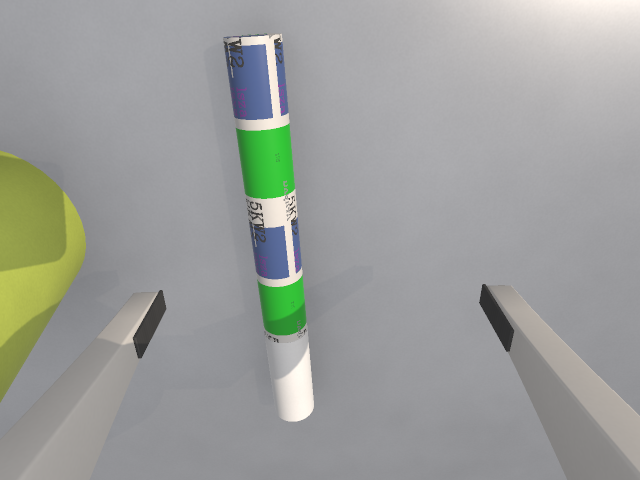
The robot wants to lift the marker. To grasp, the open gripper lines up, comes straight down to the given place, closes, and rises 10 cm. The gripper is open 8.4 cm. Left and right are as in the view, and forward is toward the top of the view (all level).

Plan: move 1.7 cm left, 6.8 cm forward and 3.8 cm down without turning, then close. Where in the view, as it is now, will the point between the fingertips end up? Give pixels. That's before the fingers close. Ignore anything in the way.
(258, 11)

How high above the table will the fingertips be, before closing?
0.5 cm

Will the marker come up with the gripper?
No
